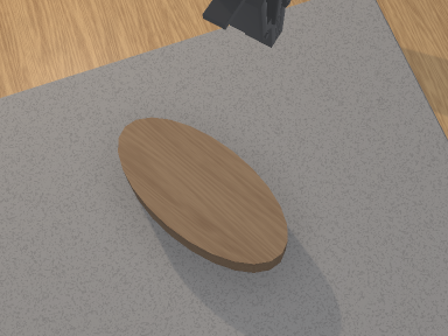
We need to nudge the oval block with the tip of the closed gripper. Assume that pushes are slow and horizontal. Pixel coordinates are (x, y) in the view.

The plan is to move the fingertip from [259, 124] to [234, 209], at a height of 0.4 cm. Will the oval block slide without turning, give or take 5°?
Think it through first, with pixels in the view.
In the view, it goes mostly down.
The center of mass is at [201, 193]. Projected to the push's height, it's at [202, 198].
The push's line passes right of the center of mass.
Pushing down, right of the center of mass, turns it clockwise.
Answer: No
